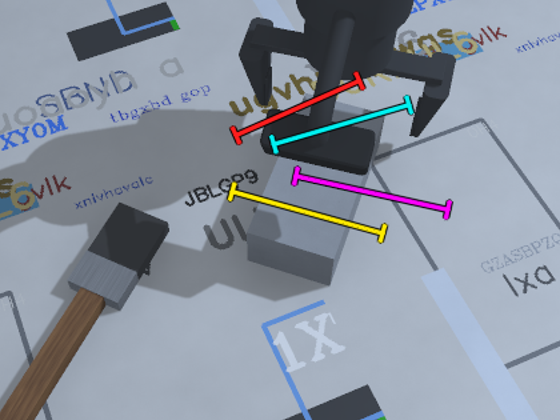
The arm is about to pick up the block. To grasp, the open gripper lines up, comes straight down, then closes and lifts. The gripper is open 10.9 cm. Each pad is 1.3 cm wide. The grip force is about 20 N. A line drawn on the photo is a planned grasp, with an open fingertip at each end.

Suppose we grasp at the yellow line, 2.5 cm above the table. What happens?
It's held firmly, and lifts cleanly.
